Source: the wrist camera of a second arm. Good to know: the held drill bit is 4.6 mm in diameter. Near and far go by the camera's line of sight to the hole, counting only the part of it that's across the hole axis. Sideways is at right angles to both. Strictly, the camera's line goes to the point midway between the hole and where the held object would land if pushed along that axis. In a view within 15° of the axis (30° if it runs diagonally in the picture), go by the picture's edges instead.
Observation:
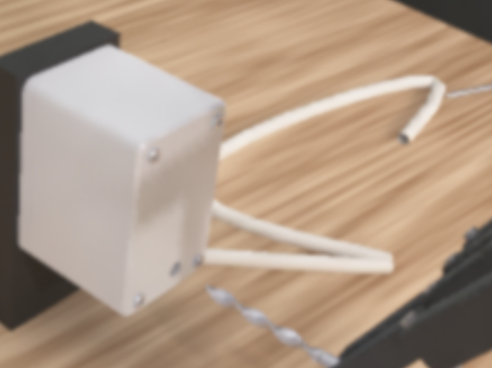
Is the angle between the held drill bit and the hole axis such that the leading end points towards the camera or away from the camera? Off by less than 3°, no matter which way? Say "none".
towards
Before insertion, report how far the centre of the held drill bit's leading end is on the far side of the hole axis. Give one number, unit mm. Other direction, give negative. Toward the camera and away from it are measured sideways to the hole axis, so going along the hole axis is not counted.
1.9
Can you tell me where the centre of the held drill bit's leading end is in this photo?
[207, 288]
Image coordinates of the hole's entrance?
[175, 269]
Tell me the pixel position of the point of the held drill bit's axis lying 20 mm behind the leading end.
[263, 322]
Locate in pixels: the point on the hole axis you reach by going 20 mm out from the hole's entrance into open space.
[226, 300]
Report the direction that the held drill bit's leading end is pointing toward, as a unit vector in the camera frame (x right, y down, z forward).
[-0.81, -0.46, 0.36]
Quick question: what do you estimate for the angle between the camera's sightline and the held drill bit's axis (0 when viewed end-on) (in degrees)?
75.5
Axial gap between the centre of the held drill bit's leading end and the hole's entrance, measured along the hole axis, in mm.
11.7 mm
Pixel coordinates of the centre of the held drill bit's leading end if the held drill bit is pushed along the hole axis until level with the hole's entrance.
[178, 270]
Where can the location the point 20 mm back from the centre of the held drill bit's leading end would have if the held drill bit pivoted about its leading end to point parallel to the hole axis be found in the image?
[260, 320]
